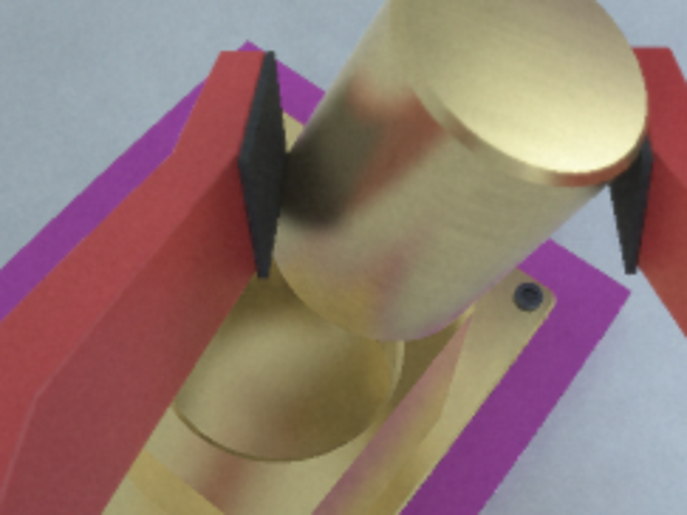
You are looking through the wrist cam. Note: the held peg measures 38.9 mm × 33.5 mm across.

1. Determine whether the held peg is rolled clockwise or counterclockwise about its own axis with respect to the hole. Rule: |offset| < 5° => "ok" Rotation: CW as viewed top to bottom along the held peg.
counterclockwise

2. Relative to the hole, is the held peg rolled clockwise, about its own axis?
no

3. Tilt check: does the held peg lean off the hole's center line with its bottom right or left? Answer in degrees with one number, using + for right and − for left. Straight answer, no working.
-20

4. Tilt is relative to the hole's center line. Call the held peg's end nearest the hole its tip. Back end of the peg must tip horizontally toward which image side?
Left

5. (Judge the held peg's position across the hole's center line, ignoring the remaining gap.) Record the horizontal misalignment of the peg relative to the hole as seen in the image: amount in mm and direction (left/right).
13.9 mm right

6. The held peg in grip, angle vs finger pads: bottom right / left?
left

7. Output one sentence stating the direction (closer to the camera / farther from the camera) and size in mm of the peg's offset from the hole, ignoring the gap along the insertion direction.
The peg is 9.9 mm farther from the camera.

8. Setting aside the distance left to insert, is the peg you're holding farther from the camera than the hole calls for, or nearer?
Farther
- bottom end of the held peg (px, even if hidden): [373, 236]
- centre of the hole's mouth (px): [277, 341]
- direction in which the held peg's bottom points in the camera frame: [-0.47, 0.54, 0.70]
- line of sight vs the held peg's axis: 36°
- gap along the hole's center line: 15.7 mm
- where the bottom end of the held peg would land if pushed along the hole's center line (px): [368, 285]
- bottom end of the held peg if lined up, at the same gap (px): [273, 296]
